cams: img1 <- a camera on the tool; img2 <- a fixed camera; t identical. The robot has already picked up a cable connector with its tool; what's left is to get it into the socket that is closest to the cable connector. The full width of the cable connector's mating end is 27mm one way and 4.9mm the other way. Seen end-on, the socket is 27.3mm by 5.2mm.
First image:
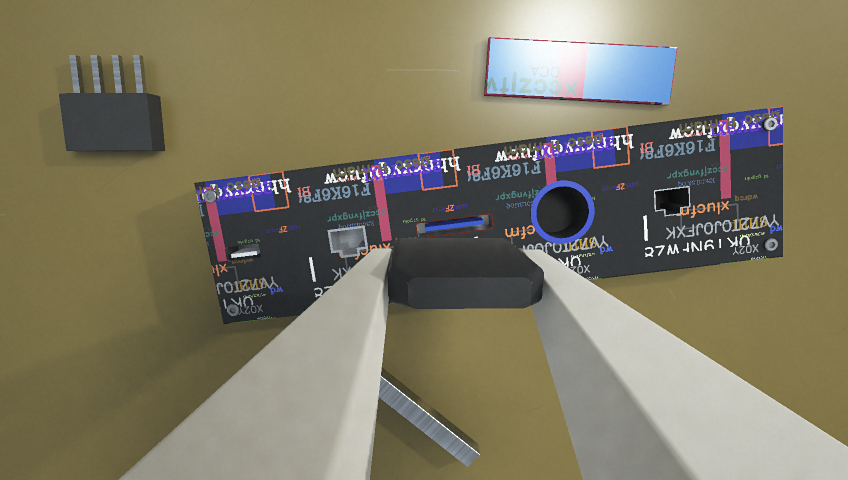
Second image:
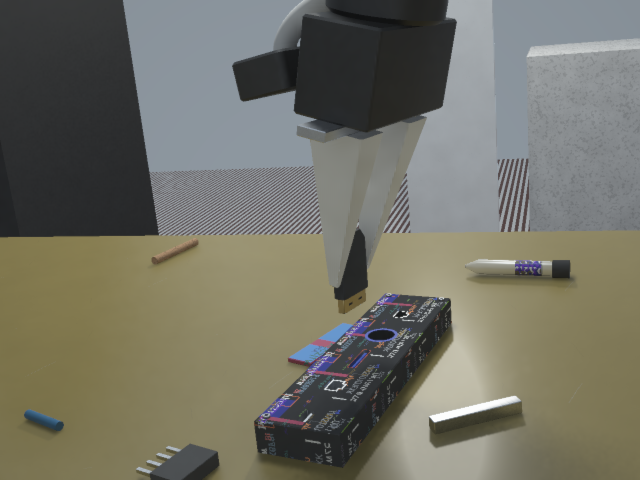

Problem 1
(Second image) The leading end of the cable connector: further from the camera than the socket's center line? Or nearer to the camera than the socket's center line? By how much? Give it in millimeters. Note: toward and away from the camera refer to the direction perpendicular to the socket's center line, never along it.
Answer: Nearer, 3 mm

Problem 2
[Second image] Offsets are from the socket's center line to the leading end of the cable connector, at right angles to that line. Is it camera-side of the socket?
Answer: Yes.

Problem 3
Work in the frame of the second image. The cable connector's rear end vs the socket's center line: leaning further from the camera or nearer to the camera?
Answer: Further

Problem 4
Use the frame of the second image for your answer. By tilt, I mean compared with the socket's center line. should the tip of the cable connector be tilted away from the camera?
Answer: yes

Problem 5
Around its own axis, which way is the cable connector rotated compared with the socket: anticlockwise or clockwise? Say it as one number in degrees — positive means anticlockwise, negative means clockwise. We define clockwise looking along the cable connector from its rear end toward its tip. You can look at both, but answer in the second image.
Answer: -8

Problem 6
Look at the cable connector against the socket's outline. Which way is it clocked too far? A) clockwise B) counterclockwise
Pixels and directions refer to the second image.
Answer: A

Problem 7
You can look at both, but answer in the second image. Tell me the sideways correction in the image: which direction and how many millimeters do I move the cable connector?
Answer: Right, 2 mm
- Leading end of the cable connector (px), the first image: (449, 246)
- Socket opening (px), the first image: (454, 226)
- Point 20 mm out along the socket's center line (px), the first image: (457, 234)
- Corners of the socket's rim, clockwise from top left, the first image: (416, 223), (491, 214), (492, 228), (418, 237)
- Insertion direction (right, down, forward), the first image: [0.01, -0.17, 0.99]
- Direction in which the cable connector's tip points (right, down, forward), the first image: [-0.03, -0.17, 0.99]
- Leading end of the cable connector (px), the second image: (352, 306)
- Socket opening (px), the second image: (359, 358)
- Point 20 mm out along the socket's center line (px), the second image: (357, 330)
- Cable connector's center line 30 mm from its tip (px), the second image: (349, 261)
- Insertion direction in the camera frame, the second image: [0.09, 0.96, 0.28]
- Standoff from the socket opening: 38 mm
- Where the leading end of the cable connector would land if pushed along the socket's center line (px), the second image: (357, 360)
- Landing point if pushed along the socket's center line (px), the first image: (444, 227)

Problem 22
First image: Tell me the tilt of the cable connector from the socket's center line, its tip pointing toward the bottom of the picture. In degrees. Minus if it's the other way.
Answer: 0

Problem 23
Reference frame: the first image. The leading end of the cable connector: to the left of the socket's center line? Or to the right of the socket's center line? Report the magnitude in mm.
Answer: Left, 4 mm

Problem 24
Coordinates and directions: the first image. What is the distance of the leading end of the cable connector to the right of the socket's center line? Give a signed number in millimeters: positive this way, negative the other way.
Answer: -4
